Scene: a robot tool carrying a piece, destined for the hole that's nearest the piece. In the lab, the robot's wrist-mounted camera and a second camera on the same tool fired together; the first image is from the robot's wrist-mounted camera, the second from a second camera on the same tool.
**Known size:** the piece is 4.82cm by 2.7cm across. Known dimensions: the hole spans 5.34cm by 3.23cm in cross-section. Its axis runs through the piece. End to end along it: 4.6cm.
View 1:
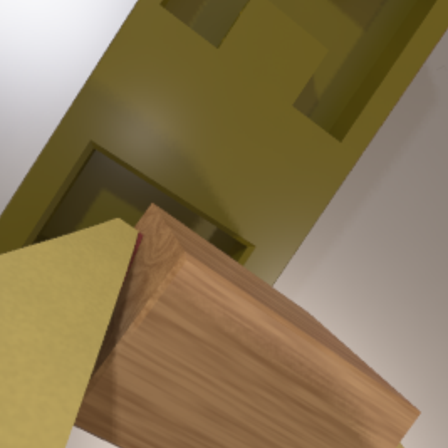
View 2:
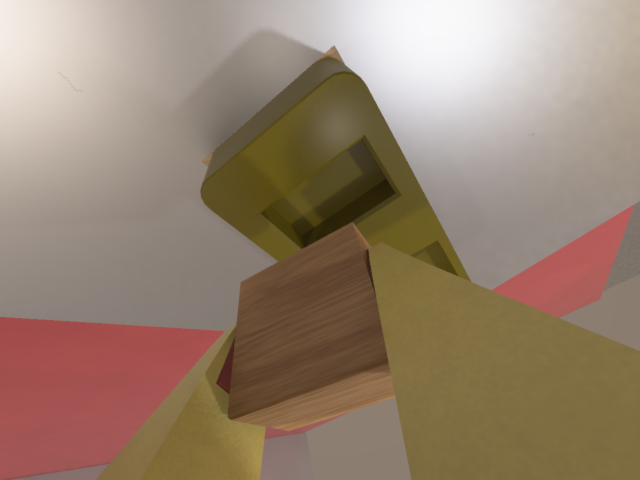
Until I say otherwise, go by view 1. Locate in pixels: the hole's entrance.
(144, 247)
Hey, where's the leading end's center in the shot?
(201, 306)
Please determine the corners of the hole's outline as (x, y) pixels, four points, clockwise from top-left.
(92, 148), (249, 248), (190, 335), (30, 245)
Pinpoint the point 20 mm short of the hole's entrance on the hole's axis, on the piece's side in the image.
(144, 265)
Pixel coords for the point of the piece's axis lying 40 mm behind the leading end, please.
(251, 396)
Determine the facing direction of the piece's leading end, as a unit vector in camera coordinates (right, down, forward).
[-0.26, -0.19, 0.95]
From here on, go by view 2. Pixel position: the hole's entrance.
(330, 205)
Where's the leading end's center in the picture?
(313, 271)
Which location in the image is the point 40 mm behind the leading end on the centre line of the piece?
(327, 379)
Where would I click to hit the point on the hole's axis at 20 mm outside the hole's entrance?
(339, 233)
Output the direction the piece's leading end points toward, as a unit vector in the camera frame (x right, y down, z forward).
[-0.14, -0.70, 0.70]
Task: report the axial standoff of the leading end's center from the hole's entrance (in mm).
30.0 mm
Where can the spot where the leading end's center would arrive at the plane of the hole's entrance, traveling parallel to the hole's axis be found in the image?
(304, 224)
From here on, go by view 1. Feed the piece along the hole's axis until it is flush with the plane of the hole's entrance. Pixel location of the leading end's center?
(189, 270)
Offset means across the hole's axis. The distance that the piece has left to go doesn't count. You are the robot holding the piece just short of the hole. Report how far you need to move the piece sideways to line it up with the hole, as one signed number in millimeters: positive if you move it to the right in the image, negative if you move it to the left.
-11.5 mm
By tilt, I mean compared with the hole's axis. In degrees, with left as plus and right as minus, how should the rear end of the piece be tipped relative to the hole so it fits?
+4°
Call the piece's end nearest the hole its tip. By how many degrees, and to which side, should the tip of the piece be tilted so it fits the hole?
4° to the right
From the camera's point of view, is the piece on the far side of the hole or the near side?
The far side
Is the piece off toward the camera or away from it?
away
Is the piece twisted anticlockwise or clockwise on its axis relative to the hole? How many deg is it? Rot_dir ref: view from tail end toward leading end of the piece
clockwise, 3 deg
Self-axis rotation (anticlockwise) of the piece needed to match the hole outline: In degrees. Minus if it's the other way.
3
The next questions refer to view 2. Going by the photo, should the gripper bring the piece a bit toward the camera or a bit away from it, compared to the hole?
A bit toward the camera, 7.1 mm.
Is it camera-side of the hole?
No.
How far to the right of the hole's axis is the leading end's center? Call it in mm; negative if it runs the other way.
-13.4
